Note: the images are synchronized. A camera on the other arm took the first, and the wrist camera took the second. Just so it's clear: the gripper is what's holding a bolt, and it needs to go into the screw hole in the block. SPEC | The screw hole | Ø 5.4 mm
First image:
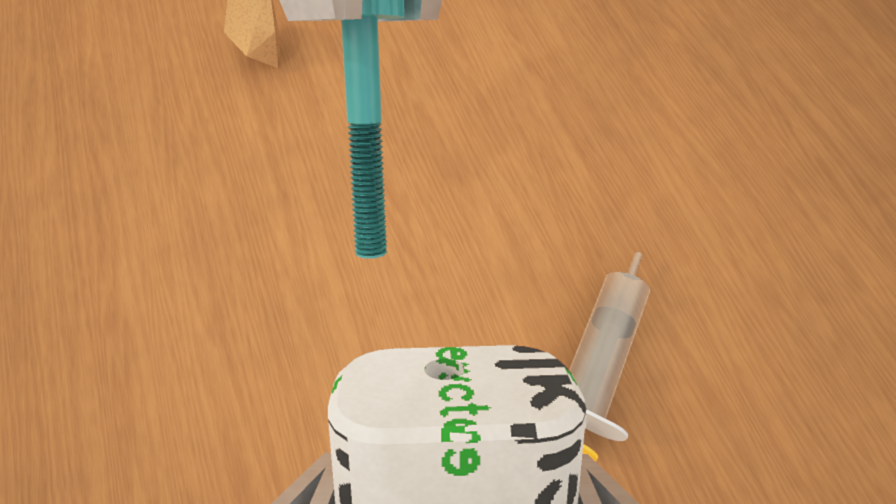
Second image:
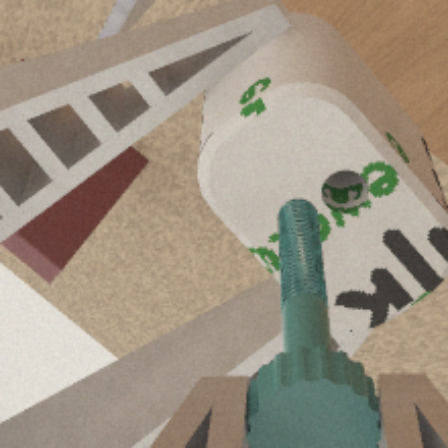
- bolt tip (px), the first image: (371, 253)
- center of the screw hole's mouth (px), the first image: (444, 368)
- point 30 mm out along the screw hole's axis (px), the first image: (443, 143)
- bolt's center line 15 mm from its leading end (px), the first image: (364, 128)
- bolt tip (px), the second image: (298, 215)
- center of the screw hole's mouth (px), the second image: (345, 191)
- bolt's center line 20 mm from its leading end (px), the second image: (307, 344)
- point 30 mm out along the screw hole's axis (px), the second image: (374, 359)
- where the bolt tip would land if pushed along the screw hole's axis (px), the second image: (291, 138)
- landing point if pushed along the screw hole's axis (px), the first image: (377, 373)
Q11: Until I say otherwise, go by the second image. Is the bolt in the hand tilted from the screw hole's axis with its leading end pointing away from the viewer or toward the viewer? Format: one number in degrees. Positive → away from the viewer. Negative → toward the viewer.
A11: -0.2
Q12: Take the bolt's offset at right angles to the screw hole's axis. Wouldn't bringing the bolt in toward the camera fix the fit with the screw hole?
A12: No
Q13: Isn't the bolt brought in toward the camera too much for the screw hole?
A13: Yes
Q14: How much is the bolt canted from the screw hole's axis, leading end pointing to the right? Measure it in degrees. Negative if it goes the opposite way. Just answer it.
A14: 0.4
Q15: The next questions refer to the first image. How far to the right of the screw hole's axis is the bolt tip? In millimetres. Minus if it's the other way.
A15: -8.9
